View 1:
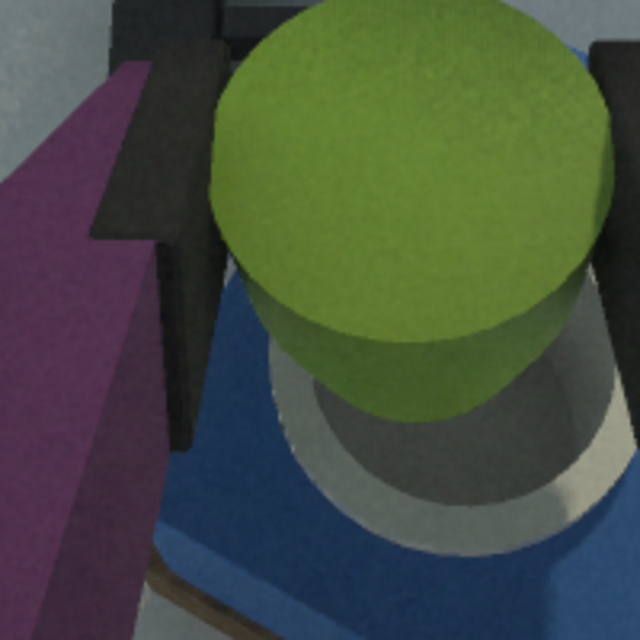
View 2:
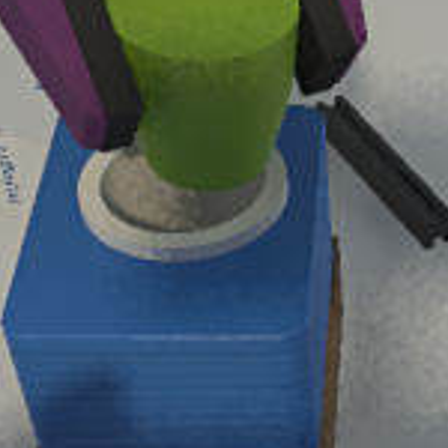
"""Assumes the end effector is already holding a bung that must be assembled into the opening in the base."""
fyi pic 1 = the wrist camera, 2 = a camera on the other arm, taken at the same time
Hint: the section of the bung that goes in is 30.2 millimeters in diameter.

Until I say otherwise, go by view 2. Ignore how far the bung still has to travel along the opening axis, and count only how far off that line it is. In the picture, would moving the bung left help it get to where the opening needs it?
Yes
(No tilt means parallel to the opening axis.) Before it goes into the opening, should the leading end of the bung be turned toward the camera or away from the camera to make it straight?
toward
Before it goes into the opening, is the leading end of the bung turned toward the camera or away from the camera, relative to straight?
away
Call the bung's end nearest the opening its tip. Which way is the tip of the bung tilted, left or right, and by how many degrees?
Left, 4 degrees
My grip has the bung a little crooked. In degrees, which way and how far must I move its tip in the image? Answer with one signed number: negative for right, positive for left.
-4°
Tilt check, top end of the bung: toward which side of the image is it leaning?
Right
